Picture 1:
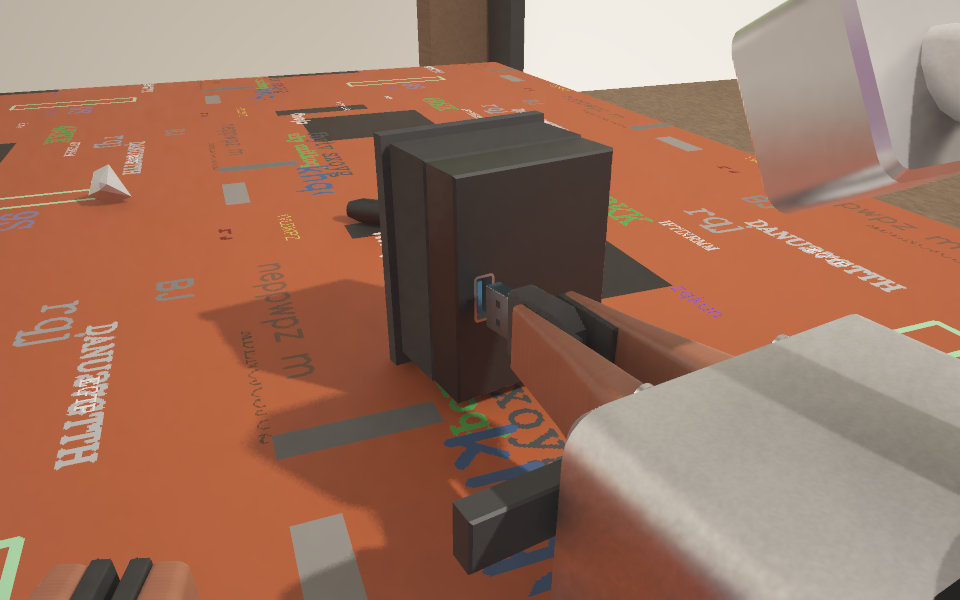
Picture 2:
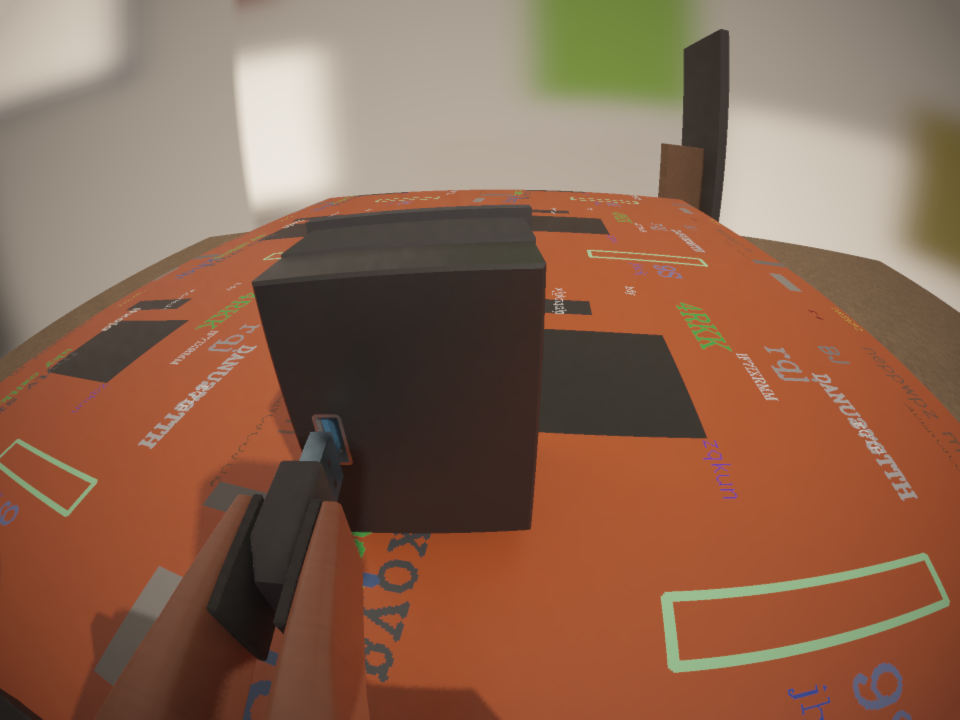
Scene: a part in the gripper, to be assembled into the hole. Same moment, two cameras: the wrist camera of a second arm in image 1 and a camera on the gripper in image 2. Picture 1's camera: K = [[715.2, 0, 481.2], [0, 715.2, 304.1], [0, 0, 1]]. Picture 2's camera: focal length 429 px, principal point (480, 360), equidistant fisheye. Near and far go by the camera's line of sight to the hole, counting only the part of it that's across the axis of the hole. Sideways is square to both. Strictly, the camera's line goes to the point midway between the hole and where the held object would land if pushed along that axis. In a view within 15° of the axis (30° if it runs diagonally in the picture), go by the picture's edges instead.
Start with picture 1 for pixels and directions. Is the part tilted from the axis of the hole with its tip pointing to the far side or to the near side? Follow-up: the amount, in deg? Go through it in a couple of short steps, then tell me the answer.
Tip at (492, 303)
10 mm back along its center line: (514, 317)
If it were straight, that would be at (513, 318)
The difference has a component of 0.4 px to the far side
At about 2.88 px/mm, that's 0.4 / 2.88 = 0.1 mm
Its rear end leans asin(0.1 / 10) = 1° that way, so its tip points to the near side
Answer: Near side, 1 deg
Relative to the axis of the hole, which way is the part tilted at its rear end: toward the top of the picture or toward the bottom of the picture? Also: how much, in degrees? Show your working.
Tip at (492, 303)
10 mm back along its center line: (514, 317)
If it were straight, that would be at (513, 318)
The difference has a component of 2.2 px toward the top of the picture
At about 3.91 px/mm, that's 2.2 / 3.91 = 0.6 mm
Its rear end leans asin(0.6 / 10) = 3° that way, so its tip points toward the bottom of the picture
Answer: Up, 3 deg
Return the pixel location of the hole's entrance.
(484, 298)
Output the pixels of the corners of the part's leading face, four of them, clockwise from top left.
(485, 285), (499, 281), (499, 322), (485, 326)
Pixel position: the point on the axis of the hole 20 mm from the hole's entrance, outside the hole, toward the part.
(525, 328)
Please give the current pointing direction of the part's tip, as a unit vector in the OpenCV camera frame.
[-0.55, -0.34, 0.76]
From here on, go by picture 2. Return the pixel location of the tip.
(327, 454)
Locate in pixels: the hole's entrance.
(332, 440)
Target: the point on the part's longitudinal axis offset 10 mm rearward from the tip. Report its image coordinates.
(316, 489)
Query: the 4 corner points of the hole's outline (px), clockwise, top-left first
(314, 417), (337, 417), (349, 462), (329, 462)
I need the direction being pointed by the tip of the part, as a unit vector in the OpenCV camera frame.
[-0.07, -0.47, 0.88]
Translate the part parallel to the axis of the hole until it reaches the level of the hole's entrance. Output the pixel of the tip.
(332, 440)
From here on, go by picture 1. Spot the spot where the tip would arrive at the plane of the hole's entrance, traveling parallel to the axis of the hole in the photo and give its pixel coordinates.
(484, 297)
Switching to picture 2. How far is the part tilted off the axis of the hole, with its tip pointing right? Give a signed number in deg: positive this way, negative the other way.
-1
